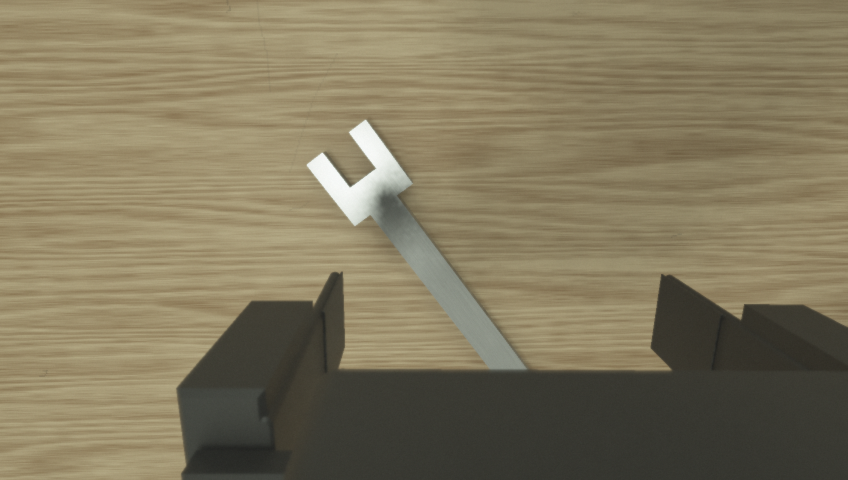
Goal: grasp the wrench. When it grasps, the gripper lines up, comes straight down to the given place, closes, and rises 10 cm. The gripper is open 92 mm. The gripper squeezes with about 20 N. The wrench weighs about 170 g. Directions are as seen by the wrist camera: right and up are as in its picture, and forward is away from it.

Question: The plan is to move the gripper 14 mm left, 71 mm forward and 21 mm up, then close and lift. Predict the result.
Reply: It's held firmly, and lifts cleanly.

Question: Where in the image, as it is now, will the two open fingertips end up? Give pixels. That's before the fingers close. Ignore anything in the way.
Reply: (338, 238) and (547, 240)

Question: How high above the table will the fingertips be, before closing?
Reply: 5 mm
